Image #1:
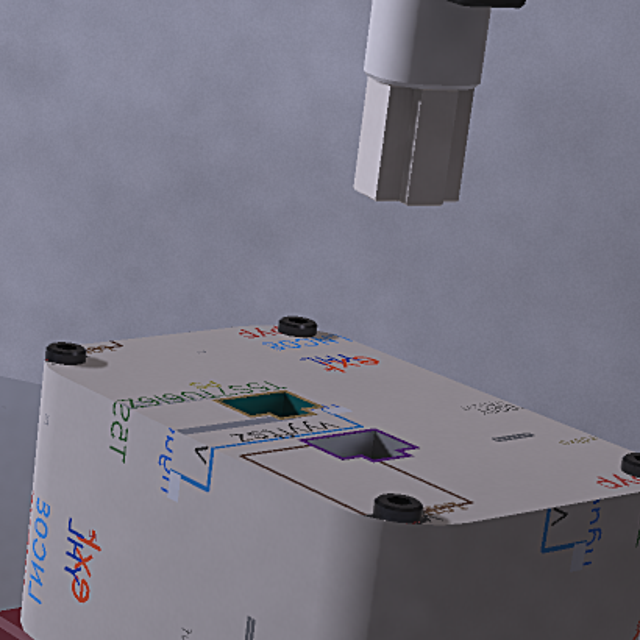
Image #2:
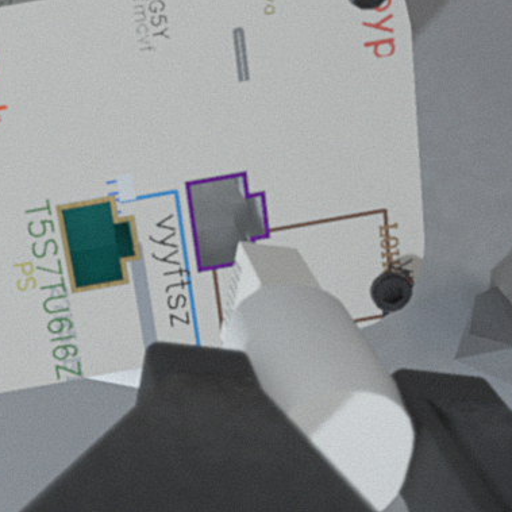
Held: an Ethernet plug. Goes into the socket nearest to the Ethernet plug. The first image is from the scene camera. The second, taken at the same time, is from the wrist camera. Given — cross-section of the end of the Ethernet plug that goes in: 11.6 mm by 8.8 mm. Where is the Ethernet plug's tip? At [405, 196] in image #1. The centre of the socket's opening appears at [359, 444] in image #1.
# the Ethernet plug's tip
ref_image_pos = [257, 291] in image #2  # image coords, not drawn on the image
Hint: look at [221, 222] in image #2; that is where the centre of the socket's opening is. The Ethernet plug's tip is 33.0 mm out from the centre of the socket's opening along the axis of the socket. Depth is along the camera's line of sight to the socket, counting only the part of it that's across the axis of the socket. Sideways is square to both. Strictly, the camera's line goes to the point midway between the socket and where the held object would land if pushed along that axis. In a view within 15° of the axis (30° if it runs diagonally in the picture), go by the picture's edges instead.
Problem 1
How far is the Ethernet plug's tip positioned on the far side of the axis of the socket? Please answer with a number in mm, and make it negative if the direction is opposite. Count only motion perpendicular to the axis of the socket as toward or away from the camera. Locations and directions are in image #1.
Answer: 2.7
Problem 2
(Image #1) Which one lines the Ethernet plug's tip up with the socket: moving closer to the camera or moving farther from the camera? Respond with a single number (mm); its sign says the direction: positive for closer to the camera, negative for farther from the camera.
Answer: 2.7
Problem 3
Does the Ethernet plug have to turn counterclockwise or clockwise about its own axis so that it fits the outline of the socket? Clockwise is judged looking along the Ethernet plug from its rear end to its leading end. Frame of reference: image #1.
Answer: counterclockwise
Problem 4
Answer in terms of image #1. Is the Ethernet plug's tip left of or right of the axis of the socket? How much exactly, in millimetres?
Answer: right, 1.6 mm
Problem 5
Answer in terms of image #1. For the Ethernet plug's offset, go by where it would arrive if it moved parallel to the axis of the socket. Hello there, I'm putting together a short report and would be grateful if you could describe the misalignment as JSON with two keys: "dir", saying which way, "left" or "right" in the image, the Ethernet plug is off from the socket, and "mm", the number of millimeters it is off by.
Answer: {"dir": "right", "mm": 1.6}
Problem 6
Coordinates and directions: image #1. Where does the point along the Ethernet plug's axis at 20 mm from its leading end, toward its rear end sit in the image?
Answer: [426, 41]
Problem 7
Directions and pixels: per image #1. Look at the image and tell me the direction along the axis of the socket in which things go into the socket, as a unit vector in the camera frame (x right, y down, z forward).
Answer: [-0.07, 0.95, 0.31]
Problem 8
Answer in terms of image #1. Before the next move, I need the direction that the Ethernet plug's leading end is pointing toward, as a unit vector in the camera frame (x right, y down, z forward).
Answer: [-0.07, 0.95, 0.31]
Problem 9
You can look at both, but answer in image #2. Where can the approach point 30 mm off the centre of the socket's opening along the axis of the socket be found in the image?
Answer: [262, 304]
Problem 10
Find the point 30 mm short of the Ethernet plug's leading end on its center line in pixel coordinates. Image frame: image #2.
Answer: [319, 416]
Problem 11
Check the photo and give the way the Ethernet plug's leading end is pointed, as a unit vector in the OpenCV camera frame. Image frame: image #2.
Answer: [-0.06, -0.37, 0.93]
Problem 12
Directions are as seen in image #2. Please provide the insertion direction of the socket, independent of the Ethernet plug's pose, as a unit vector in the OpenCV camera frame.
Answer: [-0.06, -0.37, 0.93]
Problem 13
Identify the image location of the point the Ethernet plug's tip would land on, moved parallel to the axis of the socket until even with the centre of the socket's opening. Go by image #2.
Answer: [213, 203]
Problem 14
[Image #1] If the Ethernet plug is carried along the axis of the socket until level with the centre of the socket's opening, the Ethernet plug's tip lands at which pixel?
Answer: [372, 439]
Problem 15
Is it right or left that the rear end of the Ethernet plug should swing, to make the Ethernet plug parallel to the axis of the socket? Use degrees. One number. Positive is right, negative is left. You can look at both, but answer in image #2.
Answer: 0
